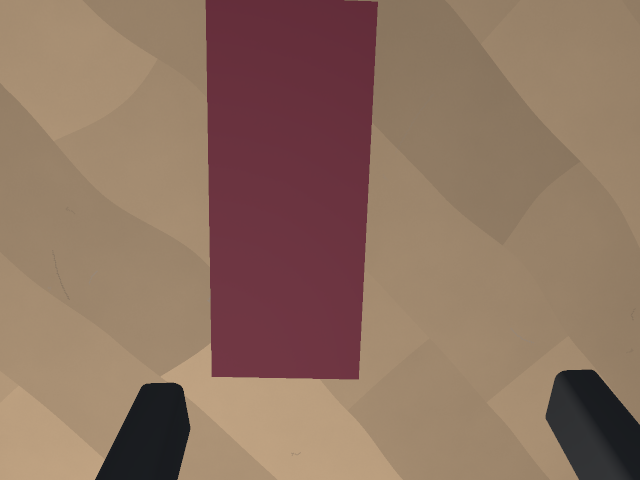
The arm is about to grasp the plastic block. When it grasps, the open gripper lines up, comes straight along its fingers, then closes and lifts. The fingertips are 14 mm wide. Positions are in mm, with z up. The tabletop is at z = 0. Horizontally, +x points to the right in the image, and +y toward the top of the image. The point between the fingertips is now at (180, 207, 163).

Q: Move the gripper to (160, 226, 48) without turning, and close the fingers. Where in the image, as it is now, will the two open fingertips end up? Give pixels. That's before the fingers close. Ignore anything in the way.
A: (201, 212) and (376, 207)

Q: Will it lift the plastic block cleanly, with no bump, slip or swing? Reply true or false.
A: true
